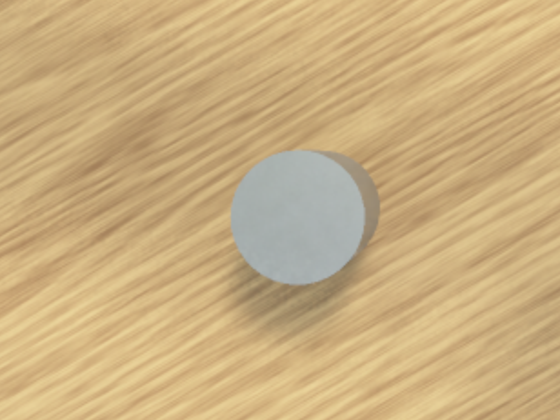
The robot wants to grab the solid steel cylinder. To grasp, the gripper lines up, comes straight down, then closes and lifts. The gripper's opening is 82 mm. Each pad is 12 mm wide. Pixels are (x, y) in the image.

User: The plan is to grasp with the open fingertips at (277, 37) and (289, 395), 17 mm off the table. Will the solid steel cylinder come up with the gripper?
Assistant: Yes
